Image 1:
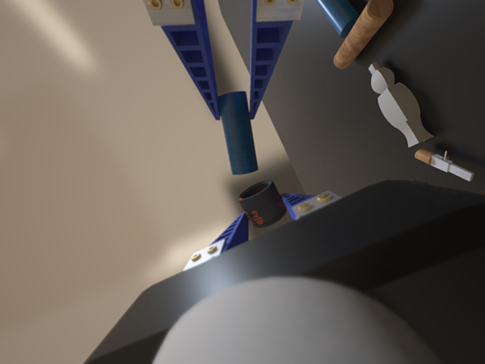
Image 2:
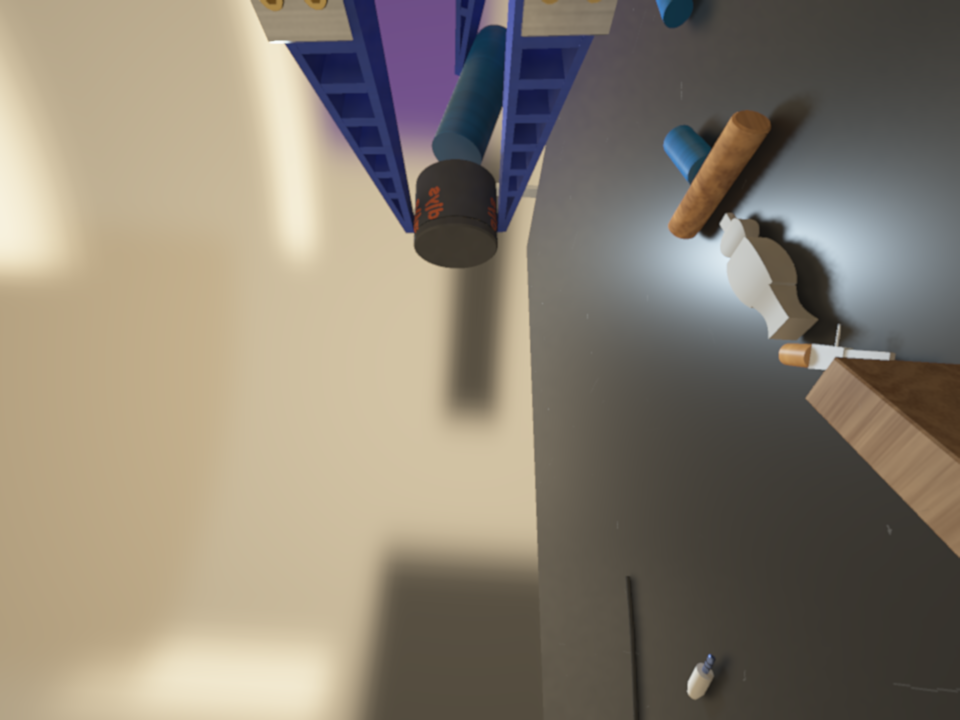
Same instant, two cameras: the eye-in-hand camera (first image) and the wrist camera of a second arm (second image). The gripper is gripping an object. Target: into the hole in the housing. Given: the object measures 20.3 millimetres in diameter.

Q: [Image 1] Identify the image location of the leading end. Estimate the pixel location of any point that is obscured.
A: (245, 171)
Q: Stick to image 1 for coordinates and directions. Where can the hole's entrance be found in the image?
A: (254, 189)
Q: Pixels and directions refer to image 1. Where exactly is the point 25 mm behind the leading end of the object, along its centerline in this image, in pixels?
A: (239, 137)
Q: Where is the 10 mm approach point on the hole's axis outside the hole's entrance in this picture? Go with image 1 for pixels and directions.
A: (248, 177)
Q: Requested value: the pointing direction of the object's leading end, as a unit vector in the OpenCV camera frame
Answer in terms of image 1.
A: [0.18, 0.95, 0.25]
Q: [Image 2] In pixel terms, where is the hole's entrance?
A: (456, 188)
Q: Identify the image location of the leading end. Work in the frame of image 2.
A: (456, 154)
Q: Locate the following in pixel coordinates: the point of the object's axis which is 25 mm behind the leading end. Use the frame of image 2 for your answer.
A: (476, 104)
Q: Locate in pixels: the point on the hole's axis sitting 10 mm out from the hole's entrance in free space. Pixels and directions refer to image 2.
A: (456, 165)
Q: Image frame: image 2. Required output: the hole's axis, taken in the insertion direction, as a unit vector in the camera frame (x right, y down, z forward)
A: [0.00, 0.97, -0.24]
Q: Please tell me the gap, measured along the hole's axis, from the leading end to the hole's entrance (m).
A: 0.016
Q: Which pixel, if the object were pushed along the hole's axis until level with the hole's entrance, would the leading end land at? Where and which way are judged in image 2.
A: (456, 189)
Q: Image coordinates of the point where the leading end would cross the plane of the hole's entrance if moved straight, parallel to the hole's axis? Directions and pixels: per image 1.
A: (254, 188)
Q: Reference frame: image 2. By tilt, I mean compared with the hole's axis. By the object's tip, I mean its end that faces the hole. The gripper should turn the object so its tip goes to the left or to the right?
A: So the tip goes to the right.
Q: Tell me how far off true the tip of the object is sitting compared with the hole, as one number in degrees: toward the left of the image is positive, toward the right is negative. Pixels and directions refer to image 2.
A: 18°
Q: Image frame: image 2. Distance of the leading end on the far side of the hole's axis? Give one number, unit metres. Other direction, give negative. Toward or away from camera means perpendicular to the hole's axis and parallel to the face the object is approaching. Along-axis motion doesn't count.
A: 0.001
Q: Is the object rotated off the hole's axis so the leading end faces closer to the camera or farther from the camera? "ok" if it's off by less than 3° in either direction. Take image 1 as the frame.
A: ok
